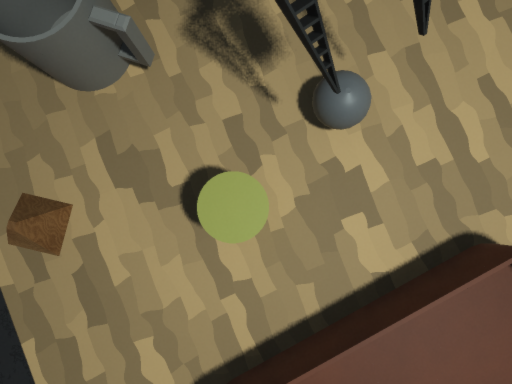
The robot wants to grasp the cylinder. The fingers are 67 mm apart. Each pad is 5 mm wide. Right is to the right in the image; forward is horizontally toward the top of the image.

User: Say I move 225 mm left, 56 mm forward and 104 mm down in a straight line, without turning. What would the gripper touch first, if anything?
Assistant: The mug
